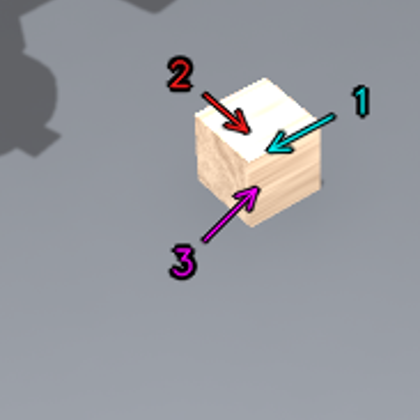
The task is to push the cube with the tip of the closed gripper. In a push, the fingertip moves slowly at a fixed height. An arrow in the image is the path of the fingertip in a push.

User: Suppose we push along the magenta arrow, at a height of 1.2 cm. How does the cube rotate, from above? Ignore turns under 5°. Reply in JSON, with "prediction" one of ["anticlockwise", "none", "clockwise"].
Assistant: {"prediction": "anticlockwise"}
